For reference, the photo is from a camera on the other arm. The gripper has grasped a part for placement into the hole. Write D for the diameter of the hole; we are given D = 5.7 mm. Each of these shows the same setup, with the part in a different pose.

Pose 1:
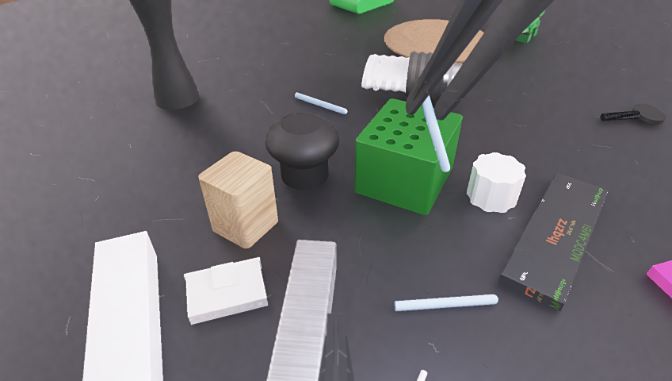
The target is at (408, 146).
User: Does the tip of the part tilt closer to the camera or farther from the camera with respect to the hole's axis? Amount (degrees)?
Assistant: Farther, 8 degrees

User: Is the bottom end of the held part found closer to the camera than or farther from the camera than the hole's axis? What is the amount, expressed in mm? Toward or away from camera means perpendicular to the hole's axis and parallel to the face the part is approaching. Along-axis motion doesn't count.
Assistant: Closer, 18 mm

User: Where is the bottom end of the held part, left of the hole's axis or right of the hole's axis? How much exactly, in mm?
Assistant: Right, 22 mm

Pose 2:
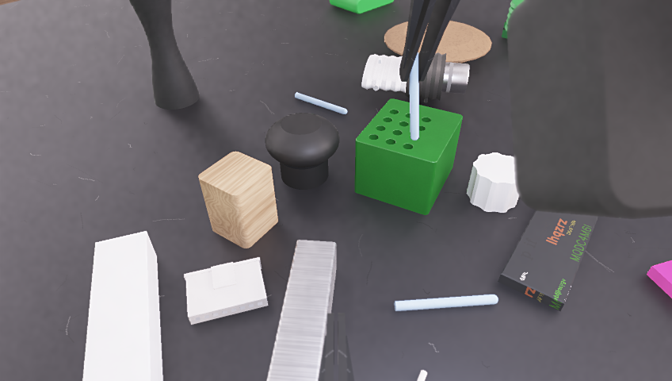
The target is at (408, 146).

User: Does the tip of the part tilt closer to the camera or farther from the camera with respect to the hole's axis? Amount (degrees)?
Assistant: Farther, 1 degree

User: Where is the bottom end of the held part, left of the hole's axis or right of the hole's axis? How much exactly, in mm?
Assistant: Right, 3 mm

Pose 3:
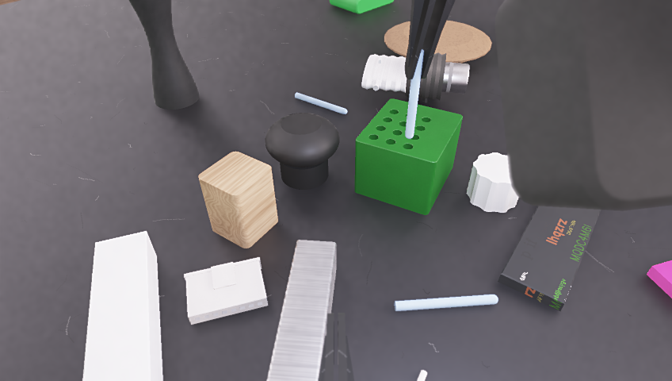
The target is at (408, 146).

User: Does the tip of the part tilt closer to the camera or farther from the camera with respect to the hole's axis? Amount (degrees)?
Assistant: 0 degrees

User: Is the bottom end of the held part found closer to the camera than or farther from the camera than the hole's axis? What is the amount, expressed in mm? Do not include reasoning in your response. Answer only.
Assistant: 0 mm

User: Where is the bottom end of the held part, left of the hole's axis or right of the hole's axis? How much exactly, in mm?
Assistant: 0 mm

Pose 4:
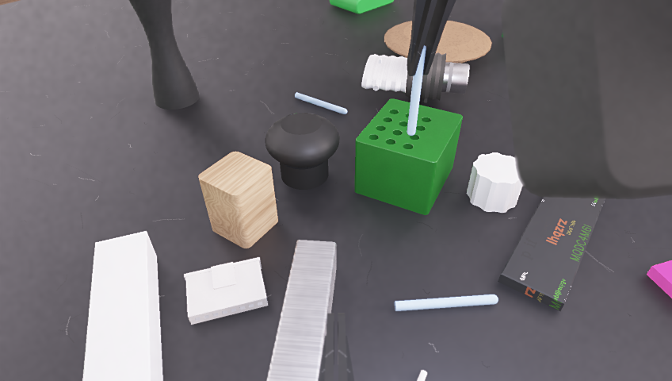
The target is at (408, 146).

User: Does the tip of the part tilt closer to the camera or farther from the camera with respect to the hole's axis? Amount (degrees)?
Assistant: 0 degrees

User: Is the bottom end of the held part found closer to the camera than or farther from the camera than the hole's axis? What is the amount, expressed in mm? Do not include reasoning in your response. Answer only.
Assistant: Farther, 1 mm

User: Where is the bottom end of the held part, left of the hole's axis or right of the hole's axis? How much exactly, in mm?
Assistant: Right, 1 mm

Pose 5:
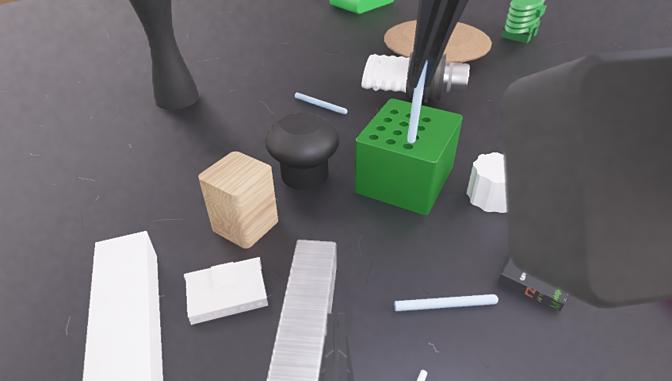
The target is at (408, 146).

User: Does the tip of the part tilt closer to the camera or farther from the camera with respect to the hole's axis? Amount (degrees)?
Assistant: Farther, 4 degrees

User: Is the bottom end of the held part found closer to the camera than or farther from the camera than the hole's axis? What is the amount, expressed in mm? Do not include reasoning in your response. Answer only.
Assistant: Farther, 2 mm

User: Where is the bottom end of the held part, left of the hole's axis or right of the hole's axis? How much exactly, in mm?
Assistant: Right, 1 mm

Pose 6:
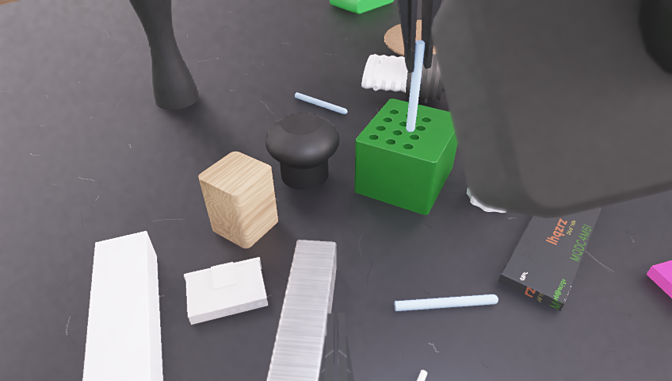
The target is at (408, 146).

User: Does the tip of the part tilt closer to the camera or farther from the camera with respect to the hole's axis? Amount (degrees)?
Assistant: 0 degrees

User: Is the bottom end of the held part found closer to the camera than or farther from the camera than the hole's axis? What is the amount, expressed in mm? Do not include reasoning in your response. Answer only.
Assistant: 0 mm

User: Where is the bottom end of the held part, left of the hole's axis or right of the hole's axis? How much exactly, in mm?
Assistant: 0 mm

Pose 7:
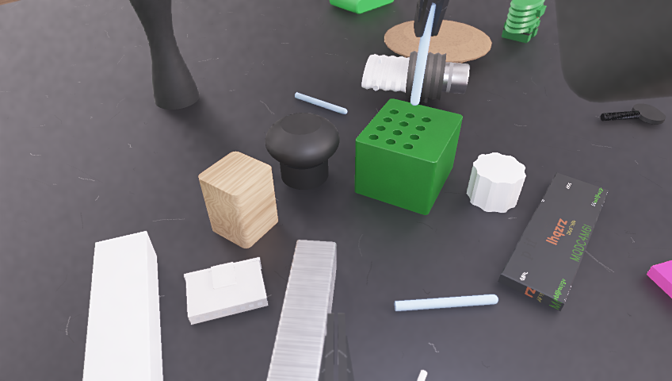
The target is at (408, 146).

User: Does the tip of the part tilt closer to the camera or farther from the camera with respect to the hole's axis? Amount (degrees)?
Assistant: Closer, 3 degrees

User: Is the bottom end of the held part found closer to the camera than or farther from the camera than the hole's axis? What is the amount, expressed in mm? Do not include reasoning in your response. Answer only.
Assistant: Closer, 2 mm

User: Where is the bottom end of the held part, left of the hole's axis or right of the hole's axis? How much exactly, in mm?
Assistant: Right, 1 mm

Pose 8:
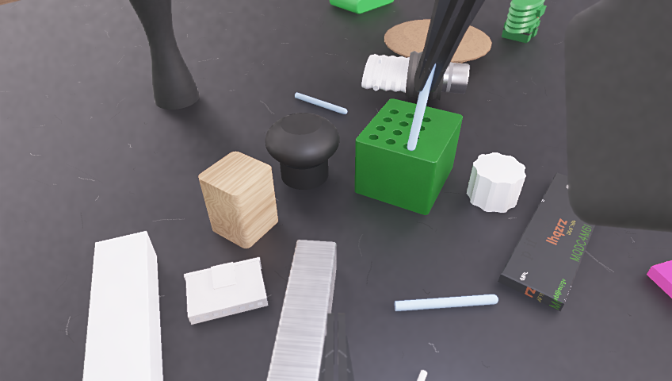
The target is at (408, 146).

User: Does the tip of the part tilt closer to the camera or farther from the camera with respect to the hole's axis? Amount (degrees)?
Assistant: Closer, 2 degrees

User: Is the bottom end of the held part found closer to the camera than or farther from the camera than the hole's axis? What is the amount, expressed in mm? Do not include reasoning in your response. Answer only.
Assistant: Closer, 5 mm

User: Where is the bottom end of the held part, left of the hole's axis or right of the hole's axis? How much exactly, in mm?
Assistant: Right, 2 mm
